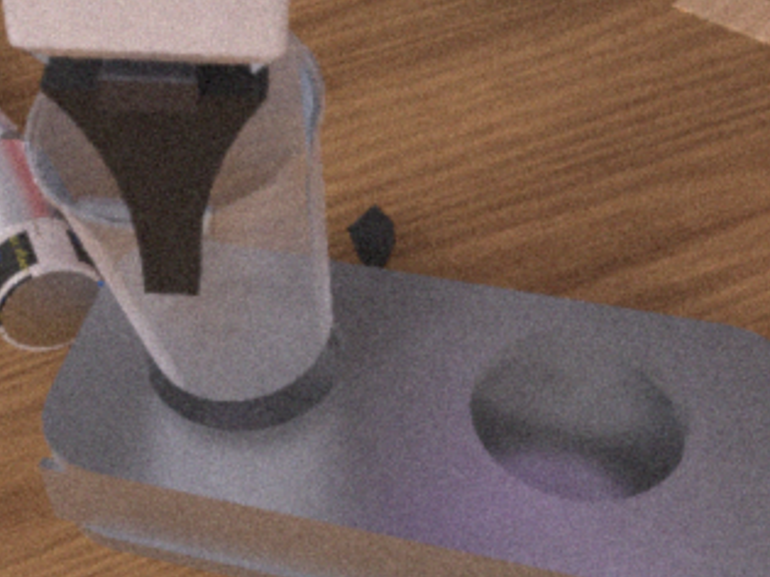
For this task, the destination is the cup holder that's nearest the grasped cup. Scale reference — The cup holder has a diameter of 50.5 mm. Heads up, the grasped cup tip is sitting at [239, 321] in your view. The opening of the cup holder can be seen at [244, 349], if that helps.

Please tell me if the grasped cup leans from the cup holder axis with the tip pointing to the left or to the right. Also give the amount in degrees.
7.2 deg right

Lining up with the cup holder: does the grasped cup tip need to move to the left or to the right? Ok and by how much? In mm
0 mm

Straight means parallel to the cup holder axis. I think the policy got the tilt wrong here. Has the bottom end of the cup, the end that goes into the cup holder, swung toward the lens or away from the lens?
away

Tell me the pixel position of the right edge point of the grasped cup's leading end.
[331, 305]

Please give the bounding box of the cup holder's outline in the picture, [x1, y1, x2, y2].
[145, 277, 344, 430]

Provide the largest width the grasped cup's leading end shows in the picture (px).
185

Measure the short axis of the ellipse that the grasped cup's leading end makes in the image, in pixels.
147

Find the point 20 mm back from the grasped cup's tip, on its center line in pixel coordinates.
[223, 272]

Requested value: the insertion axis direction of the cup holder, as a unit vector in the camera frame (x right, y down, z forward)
[0.06, 0.67, 0.74]

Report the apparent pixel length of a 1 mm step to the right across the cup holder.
4.0

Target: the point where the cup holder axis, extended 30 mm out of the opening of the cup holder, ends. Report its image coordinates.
[236, 266]

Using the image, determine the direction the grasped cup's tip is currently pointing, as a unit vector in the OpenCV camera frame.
[0.17, 0.58, 0.79]

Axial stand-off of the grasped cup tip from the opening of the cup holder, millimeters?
12 mm

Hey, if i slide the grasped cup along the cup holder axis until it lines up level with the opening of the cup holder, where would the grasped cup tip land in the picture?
[242, 353]
